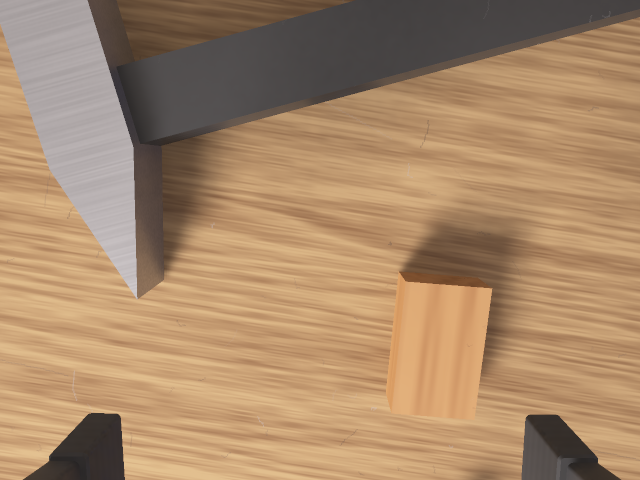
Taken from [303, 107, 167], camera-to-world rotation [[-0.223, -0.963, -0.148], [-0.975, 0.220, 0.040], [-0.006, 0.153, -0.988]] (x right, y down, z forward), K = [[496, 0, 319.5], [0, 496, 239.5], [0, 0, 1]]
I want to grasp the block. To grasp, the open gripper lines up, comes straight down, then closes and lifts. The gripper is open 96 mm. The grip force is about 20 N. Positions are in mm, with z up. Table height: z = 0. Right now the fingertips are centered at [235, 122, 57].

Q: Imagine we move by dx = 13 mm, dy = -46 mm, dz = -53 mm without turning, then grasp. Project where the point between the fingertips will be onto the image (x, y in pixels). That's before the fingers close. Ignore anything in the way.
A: [446, 303]

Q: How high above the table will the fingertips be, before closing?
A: 4 mm

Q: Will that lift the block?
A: Yes

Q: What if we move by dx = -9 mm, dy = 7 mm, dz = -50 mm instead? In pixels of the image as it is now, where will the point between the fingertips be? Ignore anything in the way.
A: [308, 397]
